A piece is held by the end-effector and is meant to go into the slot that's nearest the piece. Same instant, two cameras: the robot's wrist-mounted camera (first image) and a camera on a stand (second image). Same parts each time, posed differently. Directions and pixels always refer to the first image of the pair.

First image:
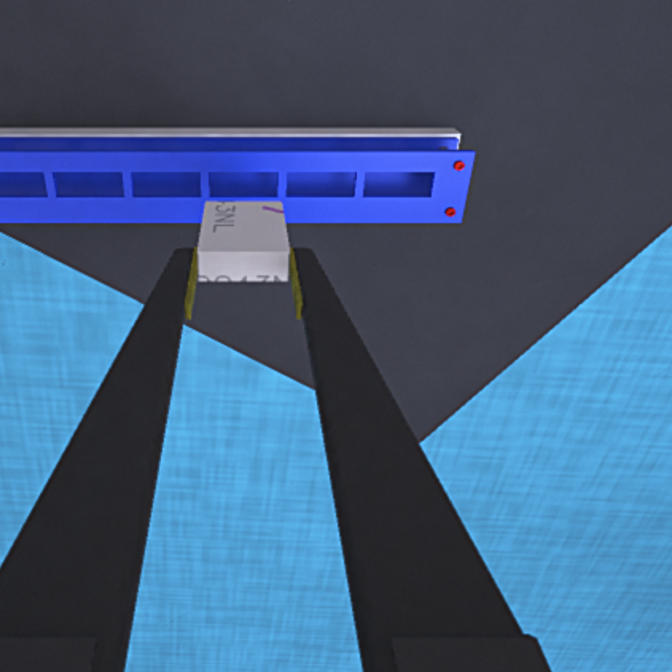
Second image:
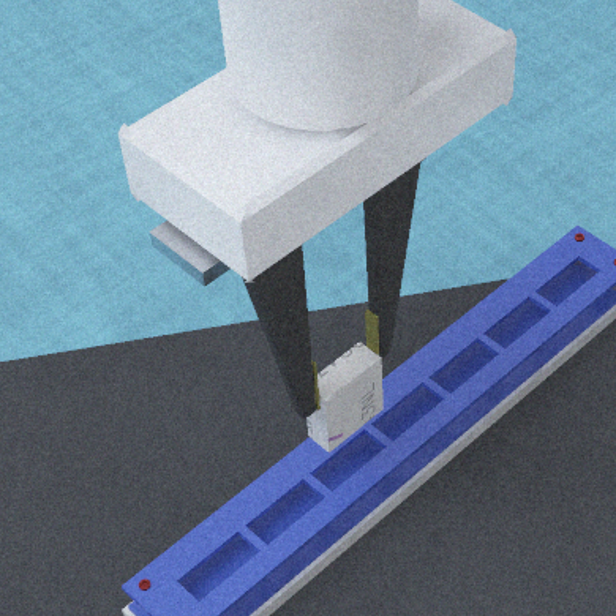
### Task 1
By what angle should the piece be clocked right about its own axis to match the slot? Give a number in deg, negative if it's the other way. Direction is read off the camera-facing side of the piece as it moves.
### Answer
0
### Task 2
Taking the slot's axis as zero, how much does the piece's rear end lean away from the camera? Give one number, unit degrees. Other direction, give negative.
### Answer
0
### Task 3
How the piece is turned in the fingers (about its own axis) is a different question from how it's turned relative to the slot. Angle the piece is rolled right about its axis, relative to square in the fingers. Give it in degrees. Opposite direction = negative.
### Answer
0
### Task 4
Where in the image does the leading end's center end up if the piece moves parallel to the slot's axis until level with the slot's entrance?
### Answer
x=243, y=184
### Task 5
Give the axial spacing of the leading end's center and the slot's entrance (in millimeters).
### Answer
21.2 mm

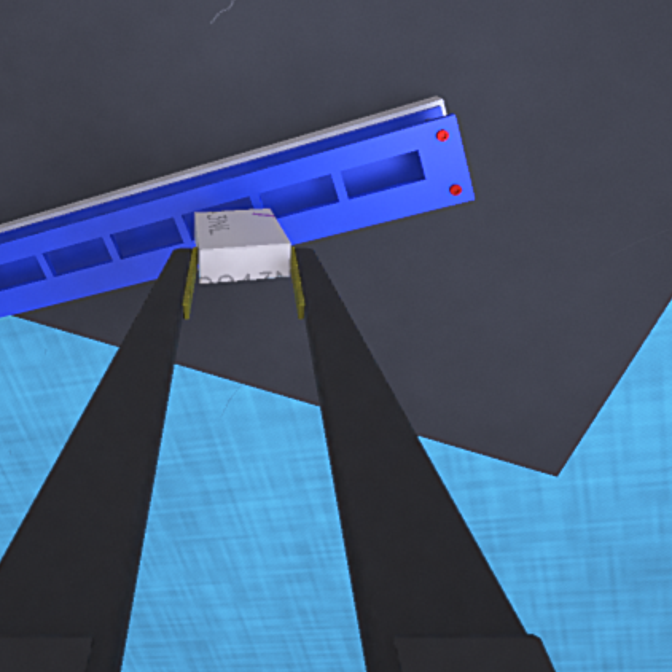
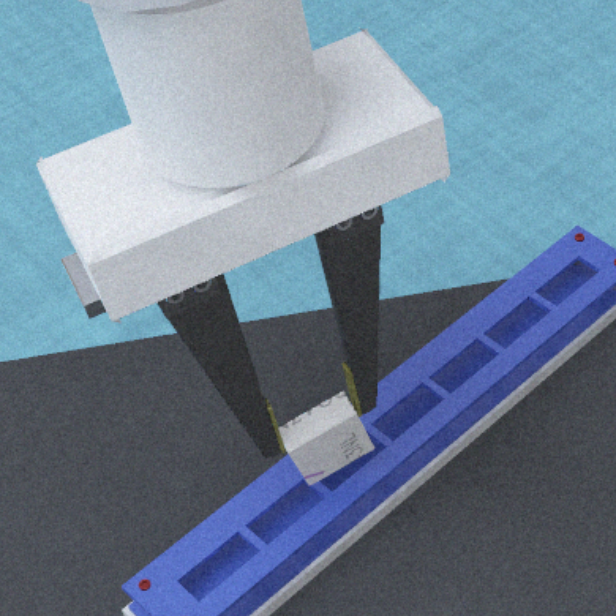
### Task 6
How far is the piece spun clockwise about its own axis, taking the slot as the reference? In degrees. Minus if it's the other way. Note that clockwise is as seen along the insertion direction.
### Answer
19
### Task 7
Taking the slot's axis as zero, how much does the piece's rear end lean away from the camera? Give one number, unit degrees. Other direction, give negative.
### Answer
-9
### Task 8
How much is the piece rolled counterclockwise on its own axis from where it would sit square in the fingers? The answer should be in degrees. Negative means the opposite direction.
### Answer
0
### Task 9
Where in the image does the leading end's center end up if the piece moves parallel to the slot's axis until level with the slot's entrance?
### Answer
x=235, y=211
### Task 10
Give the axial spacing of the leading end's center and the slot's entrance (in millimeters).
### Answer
10.0 mm

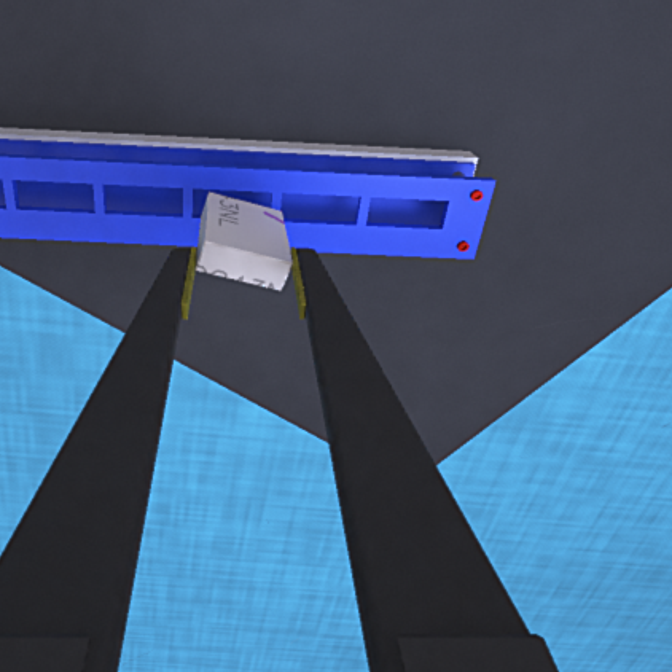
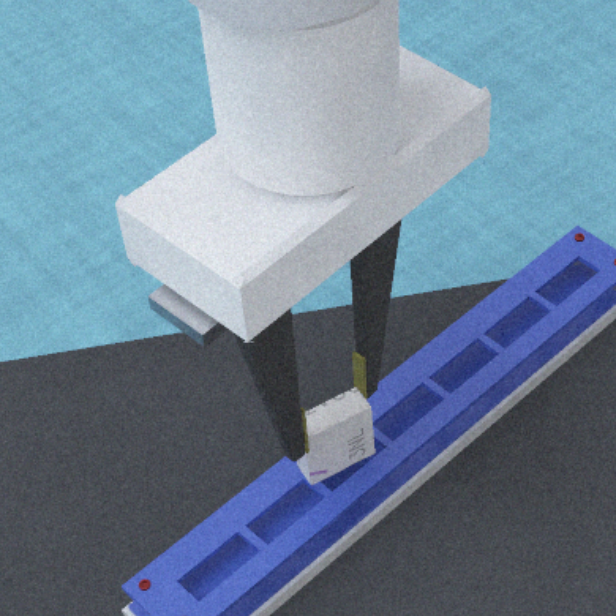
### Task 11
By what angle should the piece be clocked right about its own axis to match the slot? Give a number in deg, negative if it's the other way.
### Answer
-15
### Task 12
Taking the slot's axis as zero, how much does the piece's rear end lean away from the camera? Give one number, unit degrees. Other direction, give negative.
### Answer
0
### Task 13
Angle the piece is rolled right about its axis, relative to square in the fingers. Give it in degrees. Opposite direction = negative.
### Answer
18
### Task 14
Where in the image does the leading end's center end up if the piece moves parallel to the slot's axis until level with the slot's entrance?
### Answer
x=241, y=212
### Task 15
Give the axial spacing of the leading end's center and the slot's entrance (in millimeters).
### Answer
0.6 mm
